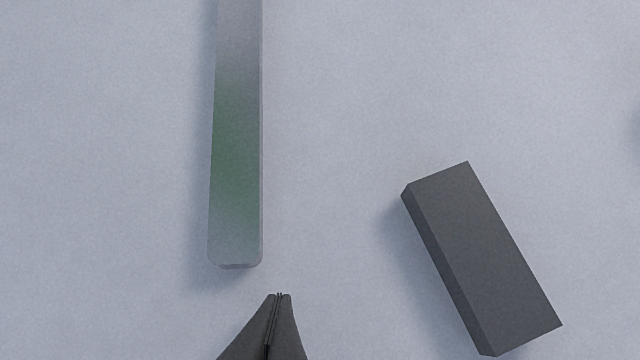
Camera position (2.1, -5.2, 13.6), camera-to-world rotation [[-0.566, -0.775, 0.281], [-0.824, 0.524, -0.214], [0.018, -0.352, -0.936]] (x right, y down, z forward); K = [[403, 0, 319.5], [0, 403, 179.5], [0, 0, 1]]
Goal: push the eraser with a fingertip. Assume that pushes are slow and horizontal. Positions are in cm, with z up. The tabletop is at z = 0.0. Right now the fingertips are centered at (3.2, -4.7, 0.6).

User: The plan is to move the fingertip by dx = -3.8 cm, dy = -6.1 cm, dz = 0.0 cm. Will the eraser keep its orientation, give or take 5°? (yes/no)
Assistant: no

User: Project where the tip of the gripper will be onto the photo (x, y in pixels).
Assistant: (510, 297)

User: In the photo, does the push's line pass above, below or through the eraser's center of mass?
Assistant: Below it
